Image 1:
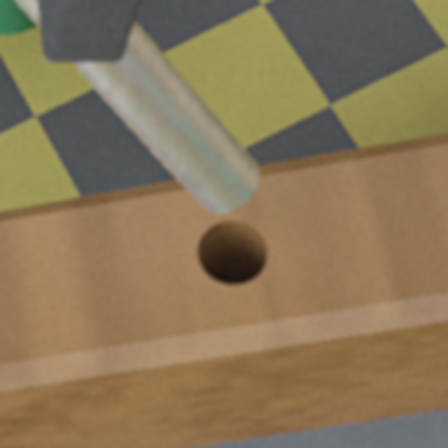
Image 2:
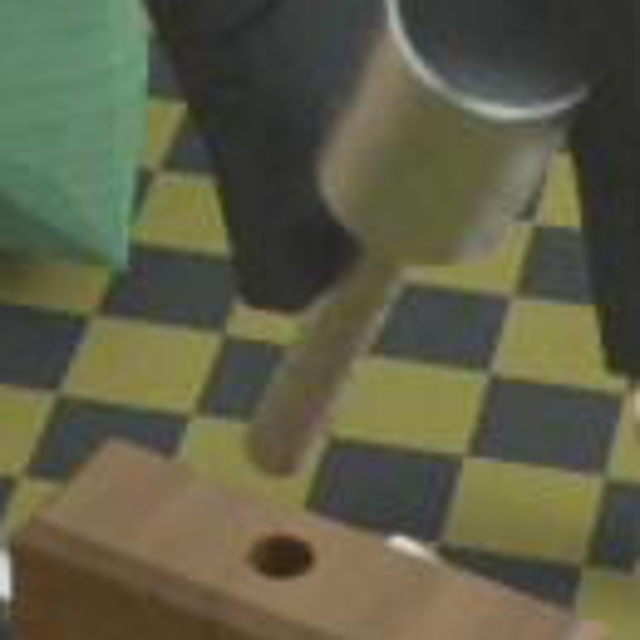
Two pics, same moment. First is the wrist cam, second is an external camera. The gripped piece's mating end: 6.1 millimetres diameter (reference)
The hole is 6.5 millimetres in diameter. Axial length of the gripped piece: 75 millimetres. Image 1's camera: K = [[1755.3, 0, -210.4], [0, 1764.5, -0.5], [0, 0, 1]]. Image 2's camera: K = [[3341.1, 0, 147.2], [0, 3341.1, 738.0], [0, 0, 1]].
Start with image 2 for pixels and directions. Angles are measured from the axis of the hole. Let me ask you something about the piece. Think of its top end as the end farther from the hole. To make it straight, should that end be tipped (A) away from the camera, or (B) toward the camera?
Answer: A
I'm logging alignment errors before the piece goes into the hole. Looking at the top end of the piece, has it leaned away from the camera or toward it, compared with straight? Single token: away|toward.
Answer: toward
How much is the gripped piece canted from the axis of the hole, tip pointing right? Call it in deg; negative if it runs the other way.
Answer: -12
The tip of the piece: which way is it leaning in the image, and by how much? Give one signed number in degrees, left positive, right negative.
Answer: 12°
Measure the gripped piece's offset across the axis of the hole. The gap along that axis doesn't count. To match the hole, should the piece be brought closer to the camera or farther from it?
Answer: Farther
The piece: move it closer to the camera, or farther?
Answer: Farther
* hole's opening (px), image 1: [232, 252]
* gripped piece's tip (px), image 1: [229, 185]
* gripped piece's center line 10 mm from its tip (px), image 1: [173, 122]
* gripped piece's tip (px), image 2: [275, 448]
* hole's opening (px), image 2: [280, 557]
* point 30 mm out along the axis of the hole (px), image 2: [289, 293]
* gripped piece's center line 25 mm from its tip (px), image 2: [339, 326]
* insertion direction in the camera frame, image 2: [0.00, 0.73, 0.68]
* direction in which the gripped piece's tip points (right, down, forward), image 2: [-0.18, 0.33, 0.93]
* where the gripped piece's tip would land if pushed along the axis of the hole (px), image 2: [272, 563]
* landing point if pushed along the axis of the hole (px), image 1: [232, 240]
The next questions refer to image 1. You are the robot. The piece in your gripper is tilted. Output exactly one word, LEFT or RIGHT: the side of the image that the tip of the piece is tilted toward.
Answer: RIGHT
